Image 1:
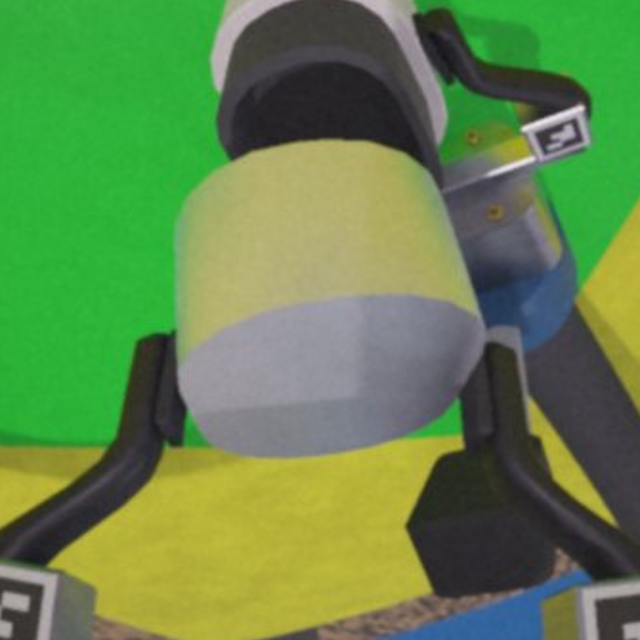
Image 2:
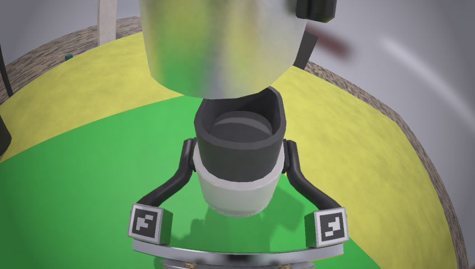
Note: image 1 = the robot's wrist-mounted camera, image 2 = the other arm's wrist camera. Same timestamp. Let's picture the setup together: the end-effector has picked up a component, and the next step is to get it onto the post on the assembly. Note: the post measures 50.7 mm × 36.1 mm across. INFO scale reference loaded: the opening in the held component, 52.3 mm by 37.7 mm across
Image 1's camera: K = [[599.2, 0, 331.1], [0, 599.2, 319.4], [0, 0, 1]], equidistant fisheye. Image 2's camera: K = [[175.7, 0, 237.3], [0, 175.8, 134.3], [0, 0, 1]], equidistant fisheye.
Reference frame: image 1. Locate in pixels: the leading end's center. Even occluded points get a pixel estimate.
(310, 264)
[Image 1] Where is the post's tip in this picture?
(335, 158)
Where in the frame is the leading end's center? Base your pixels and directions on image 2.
(229, 52)
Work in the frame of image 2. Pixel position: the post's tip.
(242, 105)
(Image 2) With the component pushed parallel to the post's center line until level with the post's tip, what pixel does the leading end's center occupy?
(229, 105)
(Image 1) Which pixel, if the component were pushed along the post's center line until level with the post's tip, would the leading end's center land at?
(311, 171)
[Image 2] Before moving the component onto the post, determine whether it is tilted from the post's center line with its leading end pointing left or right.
Left
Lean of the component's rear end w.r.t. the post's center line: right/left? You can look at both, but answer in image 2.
Right
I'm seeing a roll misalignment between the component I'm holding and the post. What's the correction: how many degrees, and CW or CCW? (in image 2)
28° CCW
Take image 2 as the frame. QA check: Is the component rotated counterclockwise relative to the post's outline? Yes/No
No
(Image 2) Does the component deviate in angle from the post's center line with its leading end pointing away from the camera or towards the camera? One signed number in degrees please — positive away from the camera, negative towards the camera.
8
